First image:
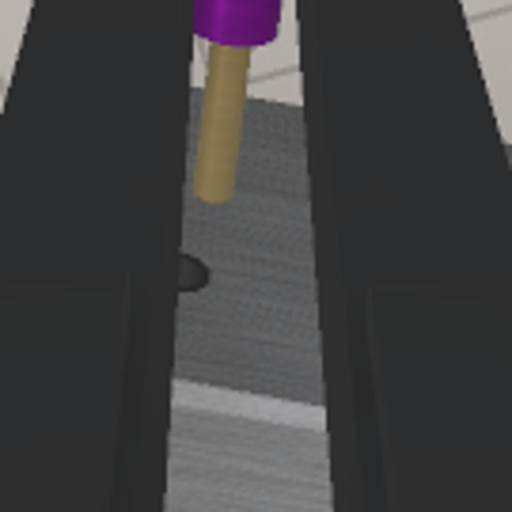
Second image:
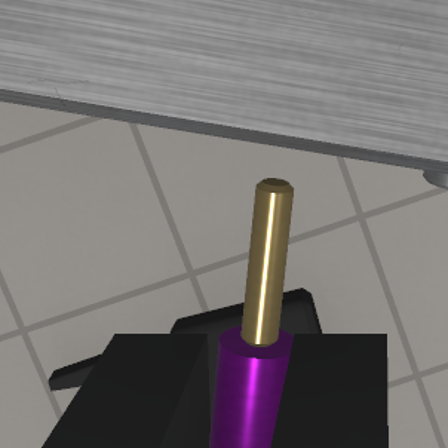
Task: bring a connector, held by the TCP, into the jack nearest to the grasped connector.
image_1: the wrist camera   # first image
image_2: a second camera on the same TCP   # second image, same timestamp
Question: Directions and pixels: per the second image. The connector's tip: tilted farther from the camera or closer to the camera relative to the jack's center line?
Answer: closer
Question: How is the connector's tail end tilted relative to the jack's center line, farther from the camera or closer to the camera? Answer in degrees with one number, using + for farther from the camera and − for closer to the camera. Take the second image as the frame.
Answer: 2
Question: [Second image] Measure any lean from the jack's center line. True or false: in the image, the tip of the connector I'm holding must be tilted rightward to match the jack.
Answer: True
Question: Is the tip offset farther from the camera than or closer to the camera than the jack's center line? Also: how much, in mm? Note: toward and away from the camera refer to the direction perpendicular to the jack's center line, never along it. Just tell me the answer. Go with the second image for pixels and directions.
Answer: farther, 1.9 mm
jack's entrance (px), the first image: (178, 272)
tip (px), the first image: (211, 197)
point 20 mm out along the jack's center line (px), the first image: (211, 92)
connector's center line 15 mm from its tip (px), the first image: (229, 56)
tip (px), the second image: (275, 182)
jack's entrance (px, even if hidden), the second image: (305, 116)
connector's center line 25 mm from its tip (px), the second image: (252, 400)
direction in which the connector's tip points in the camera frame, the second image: [0.12, -0.96, -0.24]
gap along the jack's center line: 7.7 mm
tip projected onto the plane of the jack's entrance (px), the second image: (287, 110)
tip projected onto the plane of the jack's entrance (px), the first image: (199, 263)
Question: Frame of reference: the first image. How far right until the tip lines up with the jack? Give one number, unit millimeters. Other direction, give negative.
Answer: -1.8
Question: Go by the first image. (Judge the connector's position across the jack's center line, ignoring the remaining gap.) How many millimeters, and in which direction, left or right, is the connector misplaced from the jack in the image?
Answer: 1.8 mm, right
